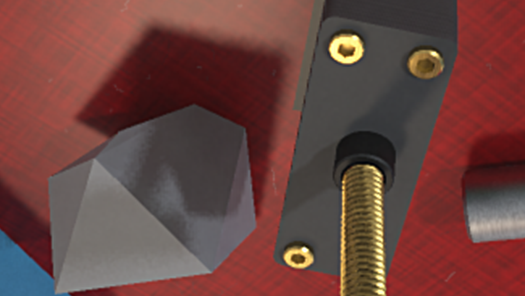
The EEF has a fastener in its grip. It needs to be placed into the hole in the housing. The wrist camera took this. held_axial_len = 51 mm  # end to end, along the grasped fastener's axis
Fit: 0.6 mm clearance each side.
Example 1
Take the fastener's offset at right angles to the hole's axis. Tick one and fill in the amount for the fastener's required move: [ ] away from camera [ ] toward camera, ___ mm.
Away from camera, 1.8 mm

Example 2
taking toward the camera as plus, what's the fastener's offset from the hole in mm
+1.8 mm

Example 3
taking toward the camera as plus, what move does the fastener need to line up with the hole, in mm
-1.8 mm

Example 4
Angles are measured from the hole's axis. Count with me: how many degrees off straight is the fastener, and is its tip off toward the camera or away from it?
2 degrees, toward the camera.

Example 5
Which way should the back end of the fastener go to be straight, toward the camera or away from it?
Toward the camera, by 2°.

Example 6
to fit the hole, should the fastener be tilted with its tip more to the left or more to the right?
right
